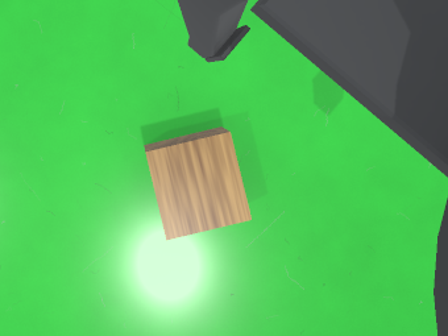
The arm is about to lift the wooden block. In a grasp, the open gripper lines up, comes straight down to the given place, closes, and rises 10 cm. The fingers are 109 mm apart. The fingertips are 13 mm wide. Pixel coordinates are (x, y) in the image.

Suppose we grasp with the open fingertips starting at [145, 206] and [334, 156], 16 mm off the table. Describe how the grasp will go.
It's held firmly, and lifts cleanly.
